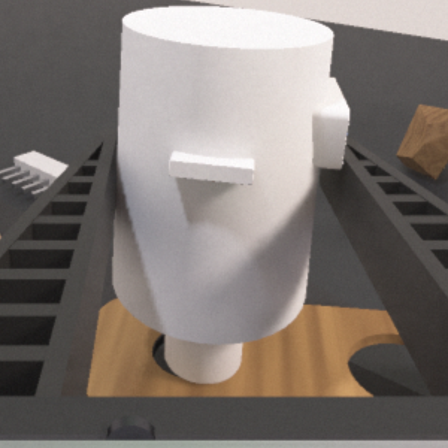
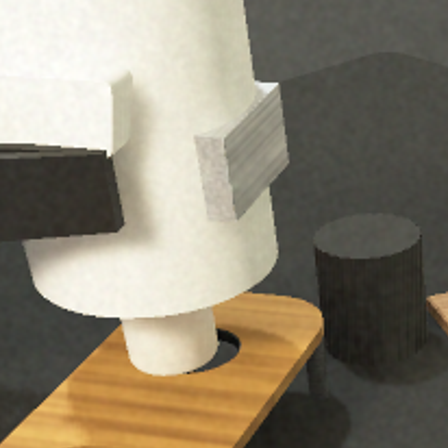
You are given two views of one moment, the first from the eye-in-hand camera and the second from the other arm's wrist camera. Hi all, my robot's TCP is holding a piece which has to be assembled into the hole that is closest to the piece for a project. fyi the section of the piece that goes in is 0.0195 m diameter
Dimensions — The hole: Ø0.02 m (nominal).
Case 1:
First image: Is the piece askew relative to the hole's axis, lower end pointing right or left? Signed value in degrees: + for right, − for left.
-3

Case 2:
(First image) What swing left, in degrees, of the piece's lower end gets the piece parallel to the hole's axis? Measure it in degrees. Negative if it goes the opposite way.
-3

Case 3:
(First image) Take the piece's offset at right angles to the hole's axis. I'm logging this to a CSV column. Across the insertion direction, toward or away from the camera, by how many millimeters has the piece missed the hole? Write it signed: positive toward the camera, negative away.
3

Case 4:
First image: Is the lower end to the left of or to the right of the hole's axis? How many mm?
3 mm right

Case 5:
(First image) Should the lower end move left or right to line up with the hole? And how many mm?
3 mm left
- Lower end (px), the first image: (202, 357)
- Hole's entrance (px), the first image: (191, 350)
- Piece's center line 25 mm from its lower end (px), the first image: (208, 268)
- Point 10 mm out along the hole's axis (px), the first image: (192, 316)
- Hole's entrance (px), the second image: (194, 349)
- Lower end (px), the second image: (174, 352)
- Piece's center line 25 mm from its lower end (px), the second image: (153, 251)
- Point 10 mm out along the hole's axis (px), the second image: (187, 309)
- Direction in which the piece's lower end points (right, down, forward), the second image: [0.05, 0.80, 0.59]
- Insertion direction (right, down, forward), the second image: [0.05, 0.83, 0.55]
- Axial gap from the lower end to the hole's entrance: 1 mm
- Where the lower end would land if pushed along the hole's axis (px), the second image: (175, 354)
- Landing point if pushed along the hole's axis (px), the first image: (202, 360)

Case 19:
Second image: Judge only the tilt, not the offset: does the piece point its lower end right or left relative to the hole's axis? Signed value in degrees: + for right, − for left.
+1
